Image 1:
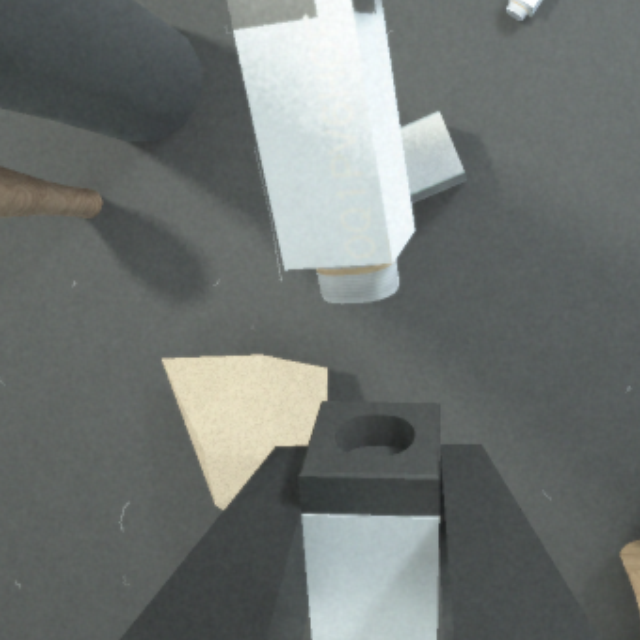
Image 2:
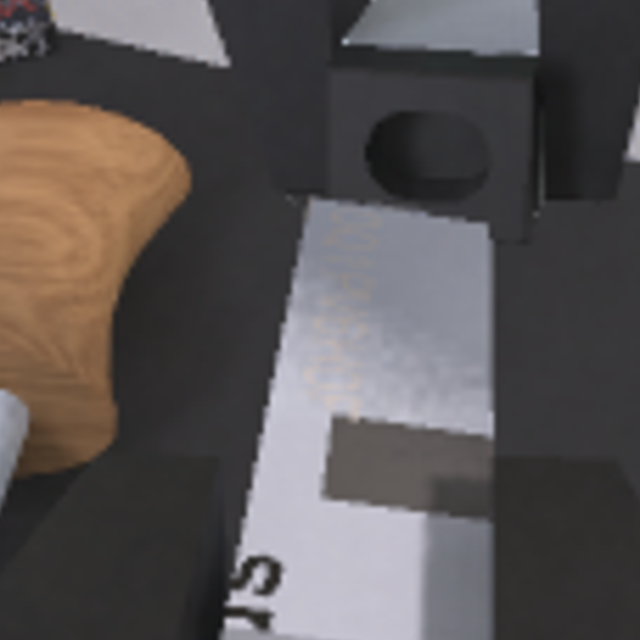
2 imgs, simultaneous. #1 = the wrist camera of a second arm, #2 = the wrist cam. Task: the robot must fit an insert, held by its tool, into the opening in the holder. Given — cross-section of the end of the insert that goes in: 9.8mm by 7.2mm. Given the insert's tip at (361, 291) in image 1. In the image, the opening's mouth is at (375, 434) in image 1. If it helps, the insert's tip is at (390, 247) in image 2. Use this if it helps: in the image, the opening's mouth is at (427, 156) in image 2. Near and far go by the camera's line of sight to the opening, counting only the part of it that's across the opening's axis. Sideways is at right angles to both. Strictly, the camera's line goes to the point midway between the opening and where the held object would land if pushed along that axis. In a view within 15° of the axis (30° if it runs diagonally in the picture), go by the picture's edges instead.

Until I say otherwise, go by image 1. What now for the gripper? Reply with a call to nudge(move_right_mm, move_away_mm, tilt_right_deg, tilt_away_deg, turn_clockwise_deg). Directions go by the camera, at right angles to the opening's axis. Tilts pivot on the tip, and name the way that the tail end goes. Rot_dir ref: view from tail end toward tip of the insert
nudge(1.3, 1.7, 8, -4, -9)
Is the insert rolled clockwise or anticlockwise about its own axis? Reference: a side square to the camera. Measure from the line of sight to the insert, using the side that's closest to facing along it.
Clockwise
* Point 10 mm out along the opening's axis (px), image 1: (373, 373)
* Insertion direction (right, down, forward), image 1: [-0.01, 0.94, 0.35]
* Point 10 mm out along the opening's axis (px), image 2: (407, 201)
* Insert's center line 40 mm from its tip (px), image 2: (356, 602)
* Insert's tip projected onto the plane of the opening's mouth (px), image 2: (439, 137)
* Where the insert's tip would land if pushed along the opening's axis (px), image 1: (366, 443)
